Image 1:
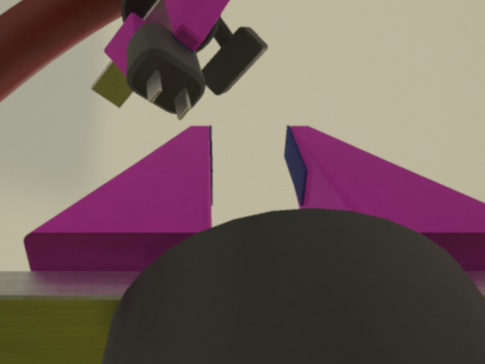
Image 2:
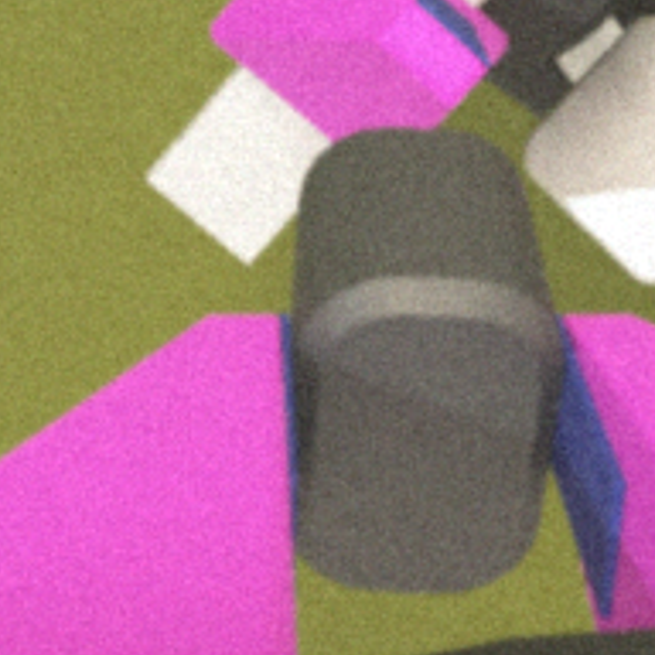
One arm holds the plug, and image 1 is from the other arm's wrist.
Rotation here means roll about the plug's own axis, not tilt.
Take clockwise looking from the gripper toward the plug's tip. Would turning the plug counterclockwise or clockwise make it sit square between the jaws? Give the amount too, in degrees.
2° counterclockwise

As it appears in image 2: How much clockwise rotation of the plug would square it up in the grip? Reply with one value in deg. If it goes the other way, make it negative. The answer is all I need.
-2
